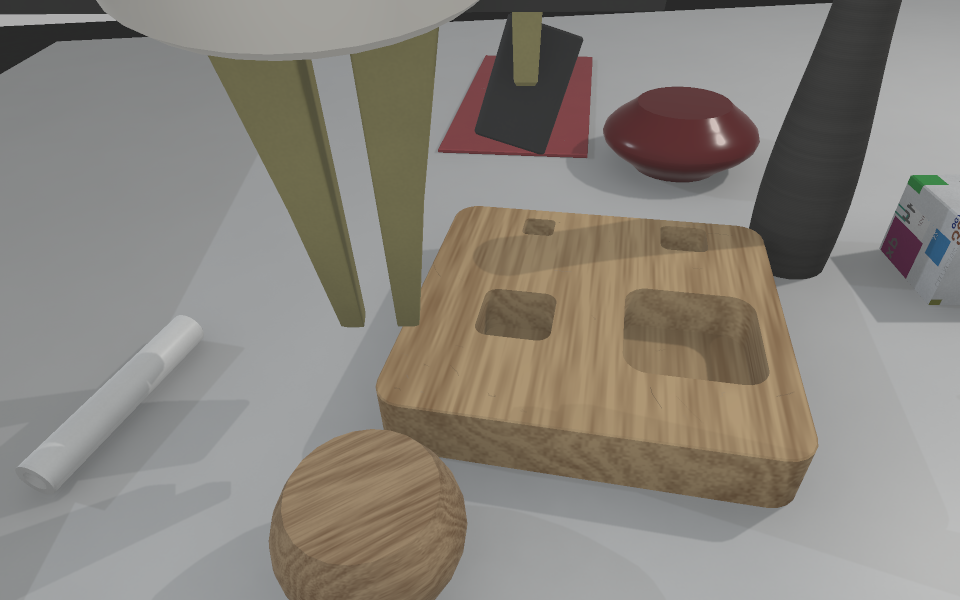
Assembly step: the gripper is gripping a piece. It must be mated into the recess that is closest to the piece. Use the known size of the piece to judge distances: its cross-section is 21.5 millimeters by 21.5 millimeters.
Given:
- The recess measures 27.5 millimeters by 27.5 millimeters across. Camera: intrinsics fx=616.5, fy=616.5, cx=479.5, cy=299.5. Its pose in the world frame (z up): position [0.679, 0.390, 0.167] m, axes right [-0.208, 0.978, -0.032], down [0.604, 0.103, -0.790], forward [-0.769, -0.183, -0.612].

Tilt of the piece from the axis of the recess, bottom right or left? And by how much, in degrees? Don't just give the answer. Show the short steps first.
Bottom at [508, 139]
30 mm back along its center line: [541, 36]
If it were straight, that would be at [508, 35]
The difference has a component of 33.4 px right
At about 3.59 px/mm, that's 33.4 / 3.59 = 9.3 mm
Its top leans asin(9.3 / 30) = 18° that way, so its bottom points left
So: 18° left

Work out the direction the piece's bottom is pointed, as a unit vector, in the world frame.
[0.29, -0.27, -0.92]

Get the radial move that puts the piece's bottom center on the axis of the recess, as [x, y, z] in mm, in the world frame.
[0.1, 2.7, 0.0]

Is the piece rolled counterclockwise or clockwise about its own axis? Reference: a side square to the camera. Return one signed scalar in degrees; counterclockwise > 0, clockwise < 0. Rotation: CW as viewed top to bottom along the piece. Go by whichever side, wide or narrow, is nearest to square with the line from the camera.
3

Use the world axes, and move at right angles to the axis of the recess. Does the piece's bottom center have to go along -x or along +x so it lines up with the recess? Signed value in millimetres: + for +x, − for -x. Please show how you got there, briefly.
Move right ≈ 2.6 mm, along [-0.17, 0.99, 0.00]
Move to the far side ≈ -0.5 mm, along [-0.99, -0.17, 0.00]
x: 2.6 × -0.17 + -0.5 × -0.99 = 0.1 mm
So: 0.1

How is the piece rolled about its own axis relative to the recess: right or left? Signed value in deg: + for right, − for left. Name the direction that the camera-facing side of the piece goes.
8

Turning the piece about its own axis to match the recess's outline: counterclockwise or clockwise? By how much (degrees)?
8° clockwise

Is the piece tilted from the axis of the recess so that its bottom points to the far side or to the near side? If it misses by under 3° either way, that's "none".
Near side
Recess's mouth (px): [516, 313]
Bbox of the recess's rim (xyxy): [472, 287, 557, 342]
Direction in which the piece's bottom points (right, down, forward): [-0.29, 0.87, 0.39]
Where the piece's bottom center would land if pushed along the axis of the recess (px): [509, 312]
